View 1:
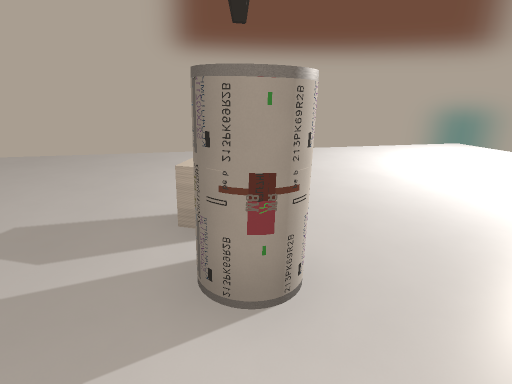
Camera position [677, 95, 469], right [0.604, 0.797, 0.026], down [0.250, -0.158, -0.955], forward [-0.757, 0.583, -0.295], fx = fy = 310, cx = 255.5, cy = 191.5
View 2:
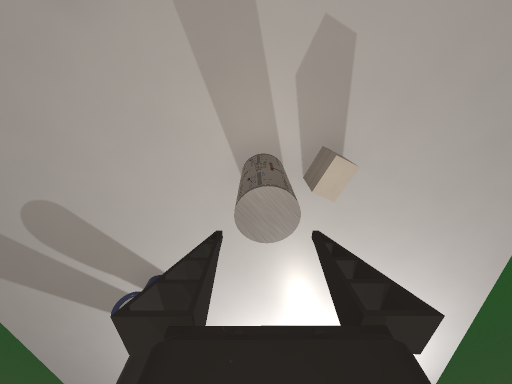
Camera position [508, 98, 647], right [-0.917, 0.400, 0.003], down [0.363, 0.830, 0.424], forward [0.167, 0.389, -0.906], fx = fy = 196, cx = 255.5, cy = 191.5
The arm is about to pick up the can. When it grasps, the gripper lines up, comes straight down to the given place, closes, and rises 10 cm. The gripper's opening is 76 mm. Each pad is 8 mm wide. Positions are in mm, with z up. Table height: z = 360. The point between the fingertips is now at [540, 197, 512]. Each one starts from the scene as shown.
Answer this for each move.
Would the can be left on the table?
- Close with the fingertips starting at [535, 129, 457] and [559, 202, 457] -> Yes
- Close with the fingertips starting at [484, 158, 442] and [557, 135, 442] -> Yes
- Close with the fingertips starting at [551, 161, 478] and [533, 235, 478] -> No
